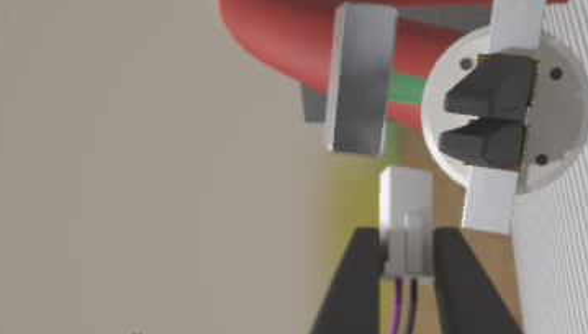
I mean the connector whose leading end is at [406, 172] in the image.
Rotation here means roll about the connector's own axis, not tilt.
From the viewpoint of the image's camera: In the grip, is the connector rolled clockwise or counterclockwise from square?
clockwise

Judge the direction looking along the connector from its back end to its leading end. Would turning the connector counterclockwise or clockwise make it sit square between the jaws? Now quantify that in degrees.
18 degrees counterclockwise

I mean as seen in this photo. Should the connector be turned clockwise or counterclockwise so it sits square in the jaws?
counterclockwise
